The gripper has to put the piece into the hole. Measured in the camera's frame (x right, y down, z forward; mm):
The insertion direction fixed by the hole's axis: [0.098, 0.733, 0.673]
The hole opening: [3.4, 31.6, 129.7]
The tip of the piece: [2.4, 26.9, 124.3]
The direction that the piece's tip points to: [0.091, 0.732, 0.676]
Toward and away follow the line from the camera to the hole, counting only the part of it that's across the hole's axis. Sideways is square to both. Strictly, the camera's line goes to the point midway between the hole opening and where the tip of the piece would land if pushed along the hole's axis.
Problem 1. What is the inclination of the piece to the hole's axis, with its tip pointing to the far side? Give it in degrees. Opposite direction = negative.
0
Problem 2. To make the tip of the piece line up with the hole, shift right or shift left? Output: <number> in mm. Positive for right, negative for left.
0
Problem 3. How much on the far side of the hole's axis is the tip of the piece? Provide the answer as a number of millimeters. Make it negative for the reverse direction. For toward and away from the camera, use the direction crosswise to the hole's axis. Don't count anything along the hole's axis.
-1
